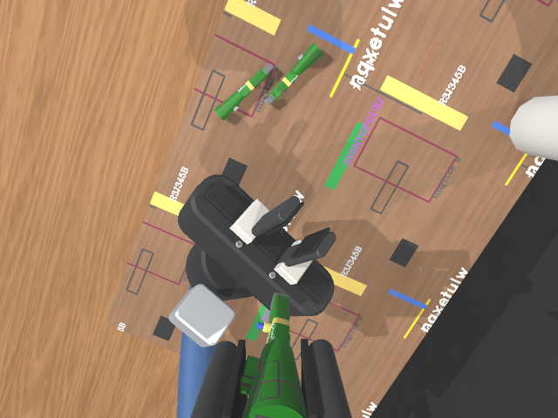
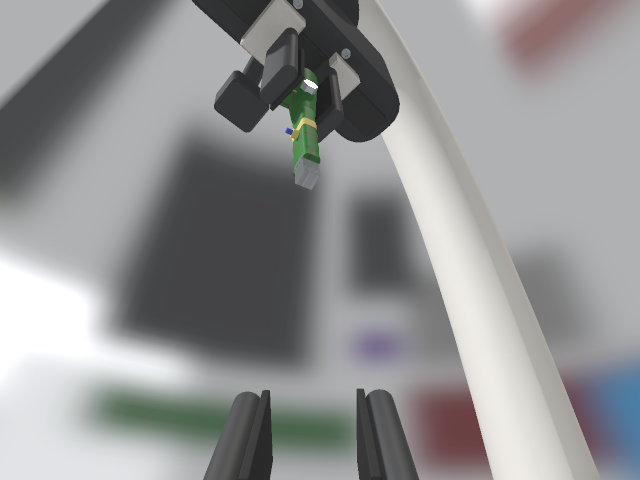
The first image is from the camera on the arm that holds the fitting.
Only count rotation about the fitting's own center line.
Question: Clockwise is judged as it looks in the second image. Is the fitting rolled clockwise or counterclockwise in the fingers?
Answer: counterclockwise
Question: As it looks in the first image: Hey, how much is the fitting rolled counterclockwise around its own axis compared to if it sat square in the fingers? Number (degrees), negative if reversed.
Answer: -17
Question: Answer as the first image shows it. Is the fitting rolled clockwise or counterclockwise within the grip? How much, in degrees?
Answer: clockwise, 17 degrees
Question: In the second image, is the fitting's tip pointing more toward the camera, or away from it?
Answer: toward
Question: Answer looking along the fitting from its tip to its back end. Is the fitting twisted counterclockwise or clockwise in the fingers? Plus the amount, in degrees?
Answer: counterclockwise, 17 degrees
